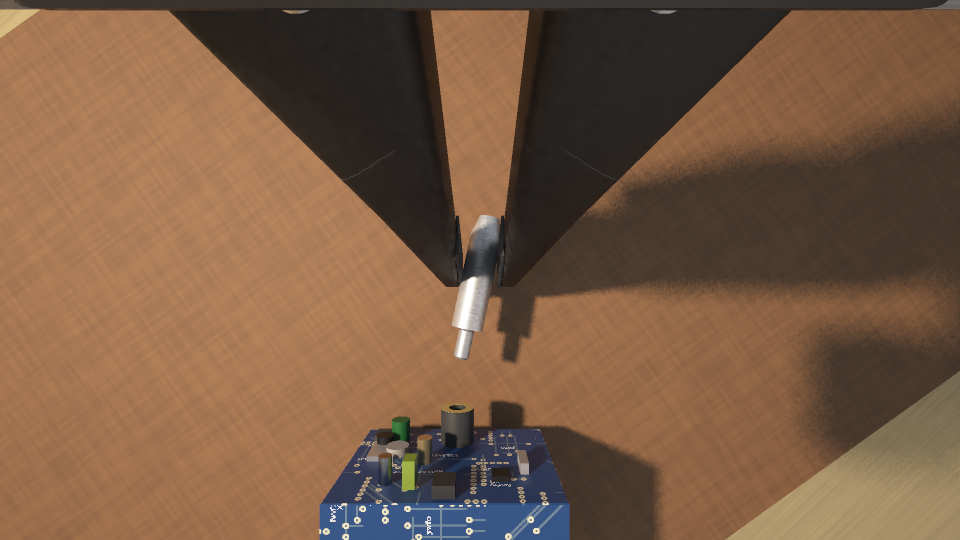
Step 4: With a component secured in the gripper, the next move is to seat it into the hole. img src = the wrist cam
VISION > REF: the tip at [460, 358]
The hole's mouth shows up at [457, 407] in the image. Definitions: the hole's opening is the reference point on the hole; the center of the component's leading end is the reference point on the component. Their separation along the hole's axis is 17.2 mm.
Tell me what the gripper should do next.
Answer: Tilt the component's back end 11.7 deg left and 3.7 deg to the near side, pivoting on its tip. Move the component 1 mm left. Then slide it straight in.
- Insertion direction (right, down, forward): [0.00, 1.00, 0.00]
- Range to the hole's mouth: 15.7 cm
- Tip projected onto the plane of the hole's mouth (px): [460, 407]
